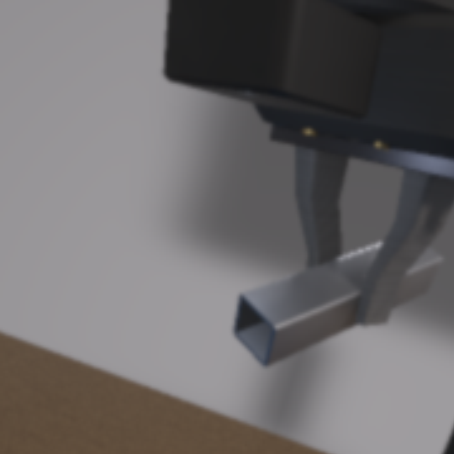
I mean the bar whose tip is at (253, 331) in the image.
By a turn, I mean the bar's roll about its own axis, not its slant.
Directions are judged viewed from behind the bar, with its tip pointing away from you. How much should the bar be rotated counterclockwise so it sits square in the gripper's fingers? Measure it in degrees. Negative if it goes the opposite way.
-21
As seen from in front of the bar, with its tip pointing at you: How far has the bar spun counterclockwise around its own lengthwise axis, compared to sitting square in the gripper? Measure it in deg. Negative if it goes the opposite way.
-21
